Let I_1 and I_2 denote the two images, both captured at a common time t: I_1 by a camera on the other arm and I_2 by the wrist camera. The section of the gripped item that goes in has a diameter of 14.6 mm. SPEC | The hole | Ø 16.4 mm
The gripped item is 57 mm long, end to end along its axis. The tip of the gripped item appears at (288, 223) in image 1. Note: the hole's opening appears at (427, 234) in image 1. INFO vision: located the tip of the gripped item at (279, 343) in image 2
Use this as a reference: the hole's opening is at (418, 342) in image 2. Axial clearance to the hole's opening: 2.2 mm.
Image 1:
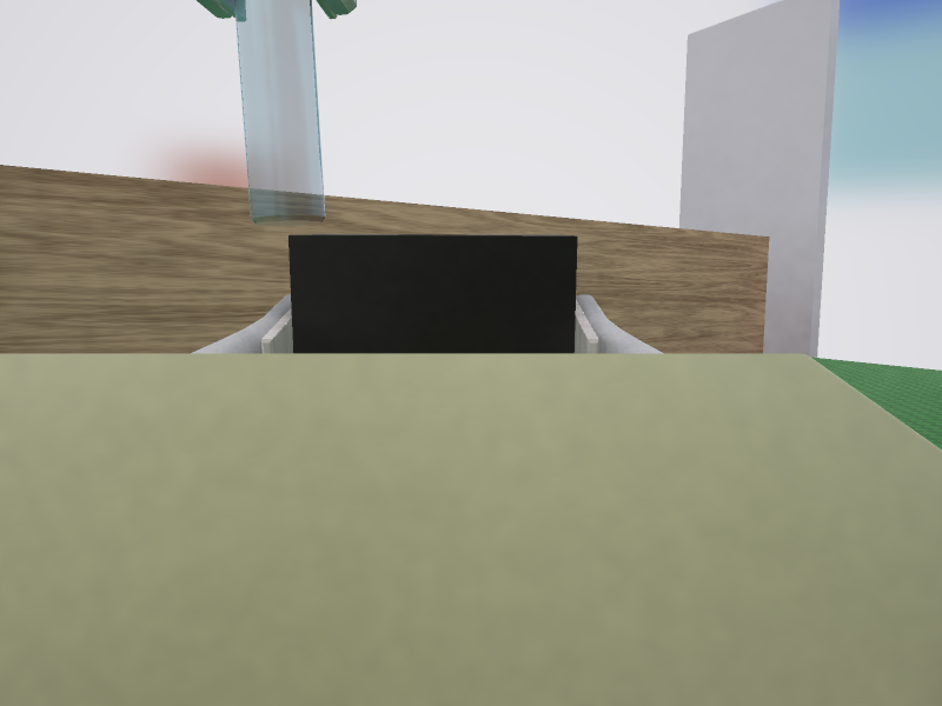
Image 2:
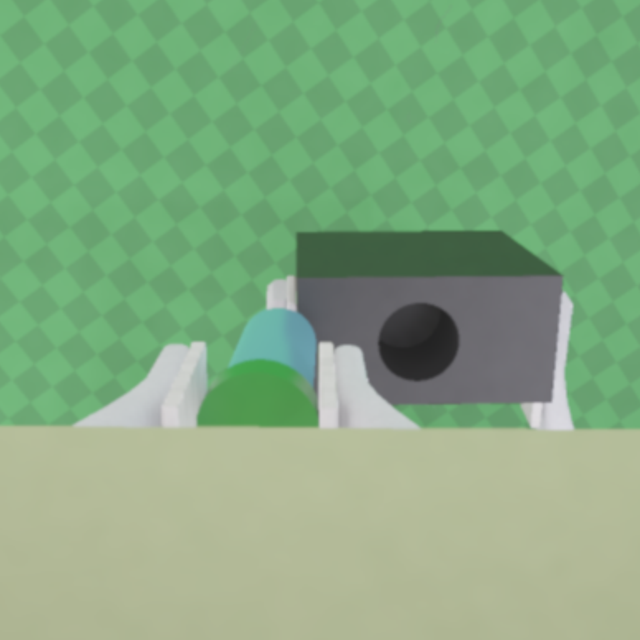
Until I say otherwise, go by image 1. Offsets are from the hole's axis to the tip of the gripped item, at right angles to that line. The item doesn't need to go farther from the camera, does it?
No, it doesn't.
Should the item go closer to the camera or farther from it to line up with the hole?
Closer
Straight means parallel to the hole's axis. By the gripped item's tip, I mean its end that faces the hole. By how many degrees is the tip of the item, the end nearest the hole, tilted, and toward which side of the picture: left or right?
2° to the right
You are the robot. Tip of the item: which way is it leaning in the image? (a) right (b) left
a
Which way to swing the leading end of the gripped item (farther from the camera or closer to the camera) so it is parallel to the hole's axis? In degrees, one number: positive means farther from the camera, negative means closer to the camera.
3
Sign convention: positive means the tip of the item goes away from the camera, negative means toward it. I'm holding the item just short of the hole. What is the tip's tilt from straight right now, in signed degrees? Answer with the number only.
-3
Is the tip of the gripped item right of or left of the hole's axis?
Left
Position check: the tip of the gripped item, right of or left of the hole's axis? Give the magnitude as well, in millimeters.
Left, 27.4 mm
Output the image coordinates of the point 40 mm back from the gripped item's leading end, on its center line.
(274, 15)
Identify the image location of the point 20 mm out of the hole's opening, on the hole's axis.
(426, 131)
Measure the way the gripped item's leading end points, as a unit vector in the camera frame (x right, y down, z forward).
[0.04, 0.99, 0.12]
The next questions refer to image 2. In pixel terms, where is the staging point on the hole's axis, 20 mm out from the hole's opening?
(433, 372)
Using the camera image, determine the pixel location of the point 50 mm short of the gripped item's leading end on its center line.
(261, 417)
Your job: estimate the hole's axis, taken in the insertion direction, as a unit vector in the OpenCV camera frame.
[-0.03, -0.34, 0.94]
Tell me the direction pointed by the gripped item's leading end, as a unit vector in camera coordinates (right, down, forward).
[0.01, -0.29, 0.96]
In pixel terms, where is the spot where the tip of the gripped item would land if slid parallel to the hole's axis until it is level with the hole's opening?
(279, 339)
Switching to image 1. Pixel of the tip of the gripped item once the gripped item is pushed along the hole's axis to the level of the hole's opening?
(289, 234)
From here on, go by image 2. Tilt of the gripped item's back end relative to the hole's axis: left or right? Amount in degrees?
Left, 2°
